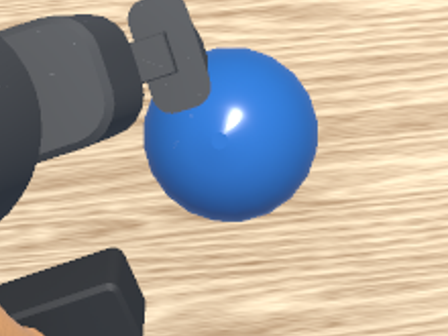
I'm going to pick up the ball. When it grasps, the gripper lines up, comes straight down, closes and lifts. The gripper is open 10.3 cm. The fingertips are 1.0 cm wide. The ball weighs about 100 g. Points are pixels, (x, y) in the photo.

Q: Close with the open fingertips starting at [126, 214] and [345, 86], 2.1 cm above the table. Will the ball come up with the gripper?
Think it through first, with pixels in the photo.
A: Way in: clear.
The fingers overlap it by 4.8 cm from their tips.
Width at the pads: 6.9 cm
Once gripped, the pads press on it head-on.
Weight: about 100 g
Center of mass: [231, 134], 0.7 cm horizontally from the middle of where it's gripped
The pads can hold that.
Answer: Yes
